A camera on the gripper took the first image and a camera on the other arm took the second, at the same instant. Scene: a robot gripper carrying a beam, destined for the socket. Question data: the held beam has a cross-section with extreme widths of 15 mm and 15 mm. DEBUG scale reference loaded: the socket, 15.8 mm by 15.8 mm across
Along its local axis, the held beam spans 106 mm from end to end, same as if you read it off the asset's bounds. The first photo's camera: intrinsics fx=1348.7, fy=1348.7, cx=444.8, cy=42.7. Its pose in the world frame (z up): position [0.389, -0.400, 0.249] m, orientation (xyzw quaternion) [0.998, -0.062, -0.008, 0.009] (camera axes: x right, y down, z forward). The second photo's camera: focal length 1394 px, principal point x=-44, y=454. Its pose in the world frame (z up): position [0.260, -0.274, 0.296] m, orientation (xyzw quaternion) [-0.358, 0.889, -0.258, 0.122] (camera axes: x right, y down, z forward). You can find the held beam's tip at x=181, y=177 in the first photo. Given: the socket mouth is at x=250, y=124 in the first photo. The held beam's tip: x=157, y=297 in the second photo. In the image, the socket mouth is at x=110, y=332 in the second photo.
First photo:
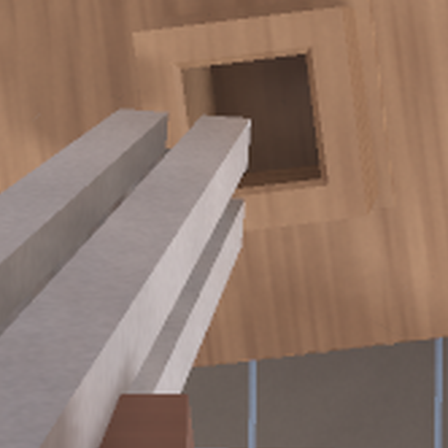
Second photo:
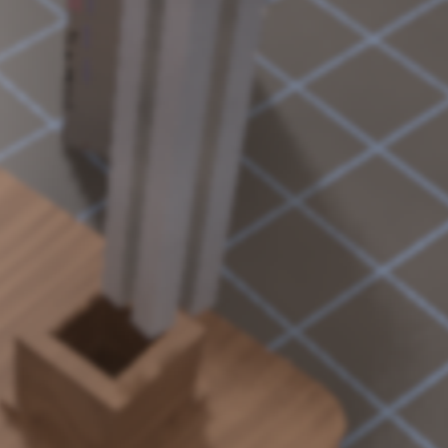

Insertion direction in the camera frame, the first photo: [0.01, -0.02, 1.00]
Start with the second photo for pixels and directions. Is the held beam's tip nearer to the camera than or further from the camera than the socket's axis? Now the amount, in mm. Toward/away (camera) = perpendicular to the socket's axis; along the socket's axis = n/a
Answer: 0.2 mm nearer
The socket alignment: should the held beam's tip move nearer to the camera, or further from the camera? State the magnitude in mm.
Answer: 0.2 mm further
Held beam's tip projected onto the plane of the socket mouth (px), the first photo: x=201, y=166
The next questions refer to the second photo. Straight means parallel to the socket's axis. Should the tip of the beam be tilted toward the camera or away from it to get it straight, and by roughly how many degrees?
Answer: Away from the camera, 5°
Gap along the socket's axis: 12.1 mm
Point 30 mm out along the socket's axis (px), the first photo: x=203, y=147
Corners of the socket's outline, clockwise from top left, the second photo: x=52, y=333, x=106, y=287, x=167, y=330, x=114, y=378
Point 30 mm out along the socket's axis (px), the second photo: x=120, y=226
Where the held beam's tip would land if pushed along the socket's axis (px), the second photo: x=151, y=337
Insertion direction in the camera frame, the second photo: [0.03, 0.55, 0.84]
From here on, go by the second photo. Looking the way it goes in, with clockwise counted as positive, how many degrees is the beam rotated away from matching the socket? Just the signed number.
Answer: +12
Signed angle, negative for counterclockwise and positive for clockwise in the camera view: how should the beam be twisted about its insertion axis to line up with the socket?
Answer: -12°
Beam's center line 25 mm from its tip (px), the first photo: x=144, y=224
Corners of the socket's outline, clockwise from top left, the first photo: x=179, y=69, x=304, y=53, x=320, y=179, x=195, y=194
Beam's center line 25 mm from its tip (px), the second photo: x=170, y=193
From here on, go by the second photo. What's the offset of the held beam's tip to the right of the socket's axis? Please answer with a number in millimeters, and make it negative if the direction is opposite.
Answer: 8.0
